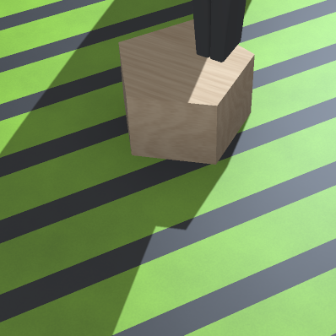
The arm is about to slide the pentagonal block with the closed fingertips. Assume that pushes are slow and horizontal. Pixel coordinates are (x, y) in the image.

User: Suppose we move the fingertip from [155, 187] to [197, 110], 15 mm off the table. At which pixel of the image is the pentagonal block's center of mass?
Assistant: [182, 92]

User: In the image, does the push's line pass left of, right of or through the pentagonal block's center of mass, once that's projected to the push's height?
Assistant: Right of it

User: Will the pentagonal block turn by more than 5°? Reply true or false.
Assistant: true
